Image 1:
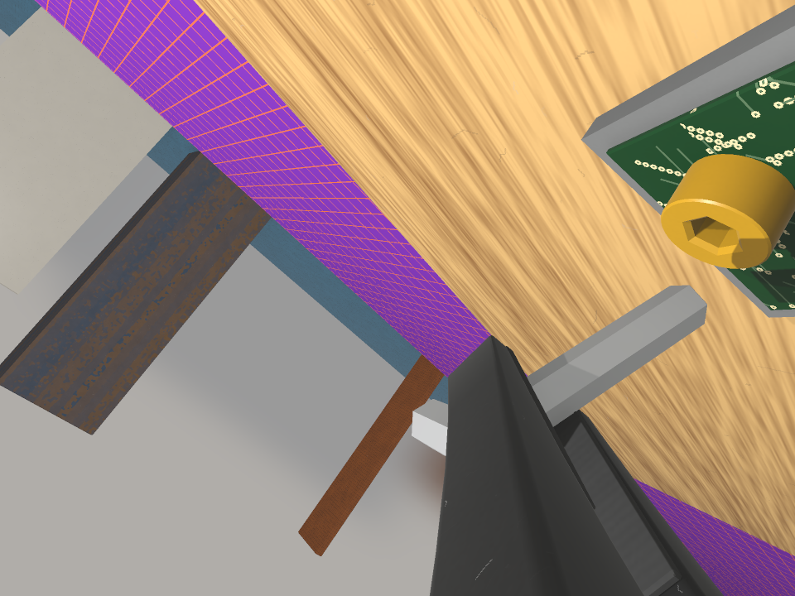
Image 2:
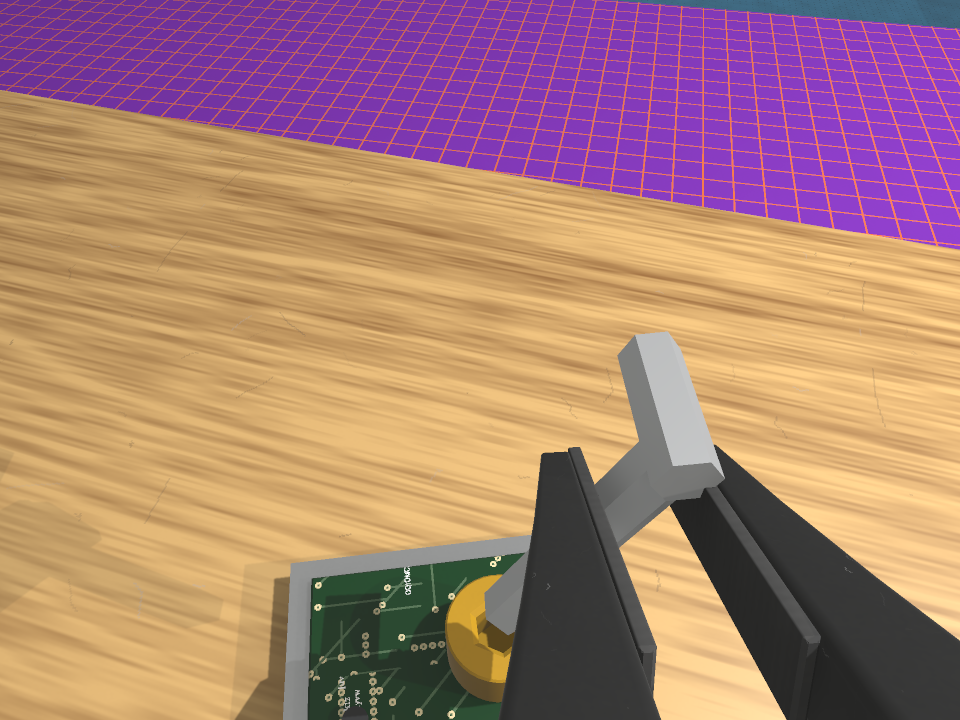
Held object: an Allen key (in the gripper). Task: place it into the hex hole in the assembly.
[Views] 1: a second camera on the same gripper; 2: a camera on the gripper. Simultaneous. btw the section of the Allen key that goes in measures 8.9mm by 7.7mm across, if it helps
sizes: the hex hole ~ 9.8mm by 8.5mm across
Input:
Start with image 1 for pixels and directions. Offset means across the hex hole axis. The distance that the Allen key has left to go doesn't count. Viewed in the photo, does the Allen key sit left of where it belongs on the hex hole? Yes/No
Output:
No
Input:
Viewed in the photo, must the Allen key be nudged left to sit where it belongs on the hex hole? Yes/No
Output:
Yes
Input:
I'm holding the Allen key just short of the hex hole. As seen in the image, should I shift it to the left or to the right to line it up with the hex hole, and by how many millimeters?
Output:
To the left, 2.4 mm
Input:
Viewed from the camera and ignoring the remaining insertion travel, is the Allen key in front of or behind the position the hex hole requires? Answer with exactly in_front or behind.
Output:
in_front
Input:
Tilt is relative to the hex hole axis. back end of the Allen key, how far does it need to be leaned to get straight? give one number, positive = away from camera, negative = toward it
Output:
+16°
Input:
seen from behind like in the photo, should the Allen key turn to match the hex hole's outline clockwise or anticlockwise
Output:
anticlockwise
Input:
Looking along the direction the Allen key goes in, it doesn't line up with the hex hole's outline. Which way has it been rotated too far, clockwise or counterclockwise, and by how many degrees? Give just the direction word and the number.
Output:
clockwise 4
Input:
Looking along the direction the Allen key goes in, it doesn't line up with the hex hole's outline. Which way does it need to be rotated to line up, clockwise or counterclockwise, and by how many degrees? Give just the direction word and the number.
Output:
counterclockwise 4
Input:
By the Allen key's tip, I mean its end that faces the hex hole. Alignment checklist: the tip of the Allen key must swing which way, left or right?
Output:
left
